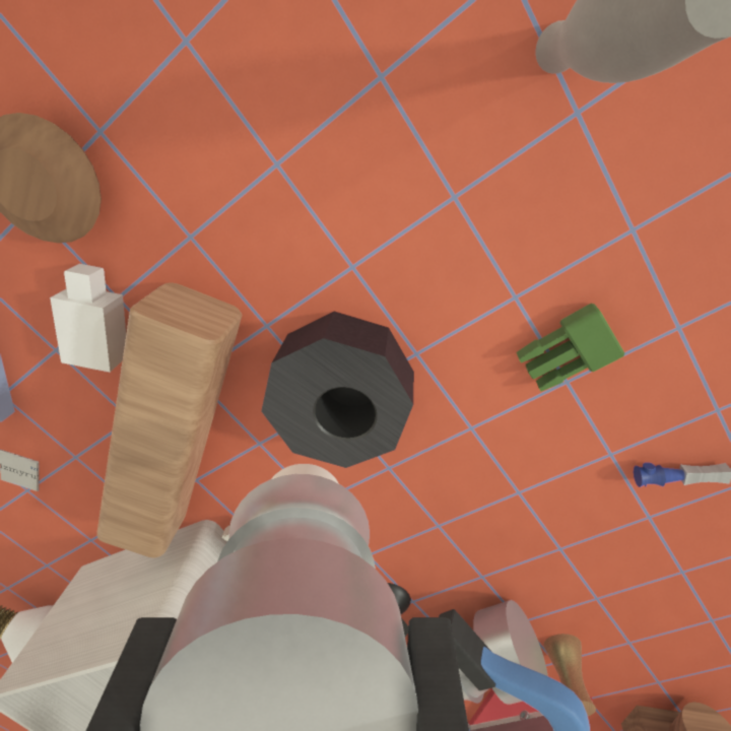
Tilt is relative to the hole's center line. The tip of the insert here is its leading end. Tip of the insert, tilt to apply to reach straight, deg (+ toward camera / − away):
17°
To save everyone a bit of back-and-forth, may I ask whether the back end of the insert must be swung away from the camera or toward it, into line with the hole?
Away
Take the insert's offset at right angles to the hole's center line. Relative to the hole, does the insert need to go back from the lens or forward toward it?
Forward toward the lens, 1.9 mm.
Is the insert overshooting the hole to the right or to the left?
left
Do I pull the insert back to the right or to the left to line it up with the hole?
right
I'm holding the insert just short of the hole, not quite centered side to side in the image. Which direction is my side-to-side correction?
Rightward.
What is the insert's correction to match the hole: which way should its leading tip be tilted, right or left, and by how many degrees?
Right, 6 degrees
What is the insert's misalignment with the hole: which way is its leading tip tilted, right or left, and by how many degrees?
Left, 6 degrees
